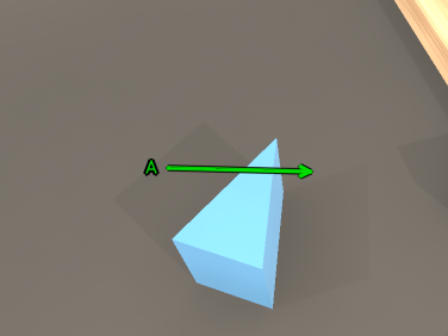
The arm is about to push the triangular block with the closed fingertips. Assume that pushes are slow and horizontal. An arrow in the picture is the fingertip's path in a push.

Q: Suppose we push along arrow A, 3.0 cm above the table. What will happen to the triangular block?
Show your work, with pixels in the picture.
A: The push goes from (168, 168) to (310, 171).
In the picture, it goes mostly right.
The center of mass is at (245, 236). Projected to the push's height, it's at (240, 218).
The push's line passes above the center of mass.
Pushing right, above the center of mass, turns it clockwise.
Answer: It slides, and turns clockwise by about 35° (seen from above).
